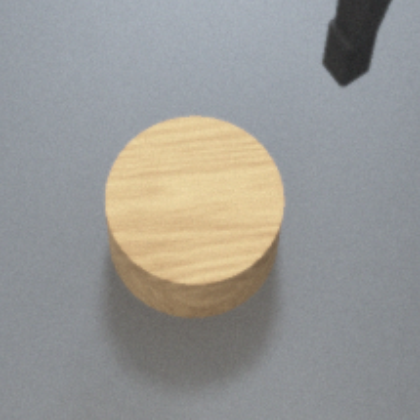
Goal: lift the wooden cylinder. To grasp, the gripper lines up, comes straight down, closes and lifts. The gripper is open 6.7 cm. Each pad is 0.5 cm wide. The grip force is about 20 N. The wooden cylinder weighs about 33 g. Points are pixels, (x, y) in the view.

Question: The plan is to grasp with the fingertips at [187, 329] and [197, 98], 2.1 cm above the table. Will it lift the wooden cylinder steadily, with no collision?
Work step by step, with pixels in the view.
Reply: Way in: clear.
The fingers overlap it by 0.9 cm from their tips.
Width at the pads: 4.7 cm
Once gripped, the pads press on it head-on.
Weight: about 33 g
Center of mass: [194, 218], 0.1 cm horizontally from the middle of where it's gripped
The pads can hold that.
Answer: Yes.
